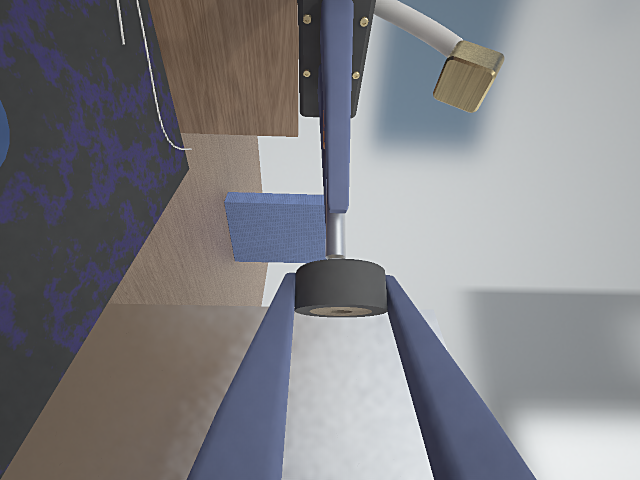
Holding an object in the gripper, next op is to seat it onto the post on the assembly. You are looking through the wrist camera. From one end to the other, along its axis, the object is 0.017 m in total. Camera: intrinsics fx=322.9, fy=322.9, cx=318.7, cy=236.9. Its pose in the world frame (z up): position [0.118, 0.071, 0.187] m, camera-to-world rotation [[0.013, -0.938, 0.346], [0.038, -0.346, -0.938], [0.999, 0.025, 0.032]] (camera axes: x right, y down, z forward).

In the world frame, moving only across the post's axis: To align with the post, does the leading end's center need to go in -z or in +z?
-z

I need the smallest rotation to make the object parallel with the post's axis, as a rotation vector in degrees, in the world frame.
[0, 0, 0]

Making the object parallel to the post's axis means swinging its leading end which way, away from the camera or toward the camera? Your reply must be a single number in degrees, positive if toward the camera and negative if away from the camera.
0

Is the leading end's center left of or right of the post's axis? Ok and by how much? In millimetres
Right, 1.9 mm

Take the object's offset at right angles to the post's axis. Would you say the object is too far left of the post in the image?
No

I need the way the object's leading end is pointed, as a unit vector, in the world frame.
[1.00, -0.01, 0.00]
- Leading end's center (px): (340, 271)
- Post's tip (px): (335, 260)
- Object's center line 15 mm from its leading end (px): (340, 307)
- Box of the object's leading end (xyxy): [296, 258, 384, 281]
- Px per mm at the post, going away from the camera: 0.7
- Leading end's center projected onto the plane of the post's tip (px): (340, 258)
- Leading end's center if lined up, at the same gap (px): (335, 272)
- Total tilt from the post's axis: 0 deg
